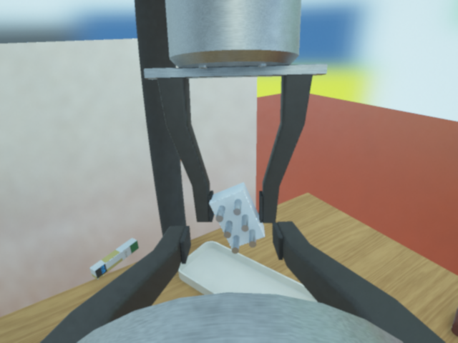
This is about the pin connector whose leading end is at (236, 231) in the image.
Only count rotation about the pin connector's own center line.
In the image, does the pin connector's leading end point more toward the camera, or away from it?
toward
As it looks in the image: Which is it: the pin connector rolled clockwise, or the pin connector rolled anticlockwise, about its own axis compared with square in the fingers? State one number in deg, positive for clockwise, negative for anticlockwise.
-23
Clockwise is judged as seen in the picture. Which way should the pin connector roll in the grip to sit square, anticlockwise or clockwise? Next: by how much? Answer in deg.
23° clockwise
